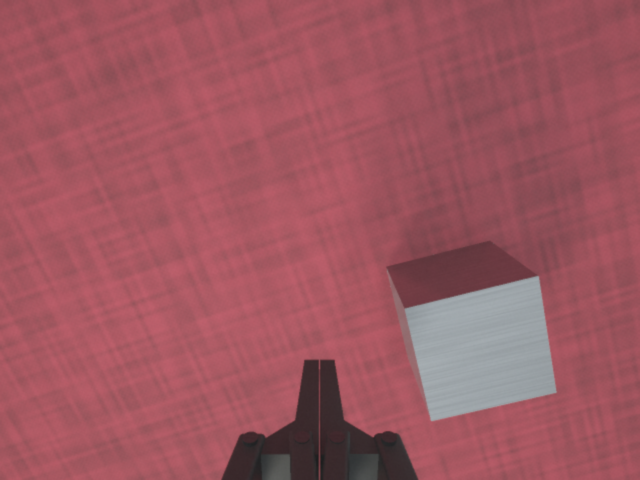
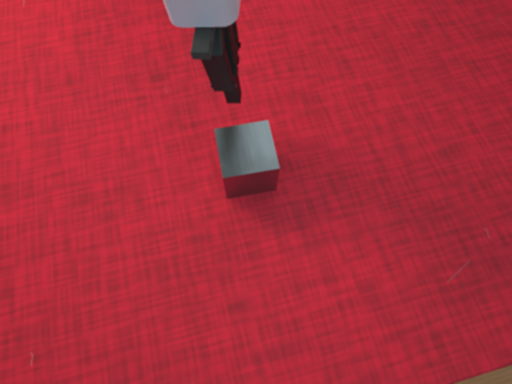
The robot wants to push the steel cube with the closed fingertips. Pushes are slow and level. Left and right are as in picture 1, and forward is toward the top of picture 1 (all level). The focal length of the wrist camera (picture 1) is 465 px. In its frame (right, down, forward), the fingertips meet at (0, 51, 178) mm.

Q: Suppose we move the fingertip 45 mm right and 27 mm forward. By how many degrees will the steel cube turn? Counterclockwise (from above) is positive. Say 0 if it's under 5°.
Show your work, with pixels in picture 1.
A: The push goes from (319, 373) to (441, 308).
In picture 1, it goes mostly right.
The center of mass is at (462, 323). Projected to the push's height, it's at (471, 336).
The push's line passes above the center of mass.
Pushing right, above the center of mass, turns it clockwise.
Answer: -25

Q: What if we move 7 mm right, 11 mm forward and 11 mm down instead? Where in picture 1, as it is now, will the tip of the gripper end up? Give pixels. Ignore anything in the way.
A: (336, 335)

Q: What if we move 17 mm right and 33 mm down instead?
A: (357, 334)
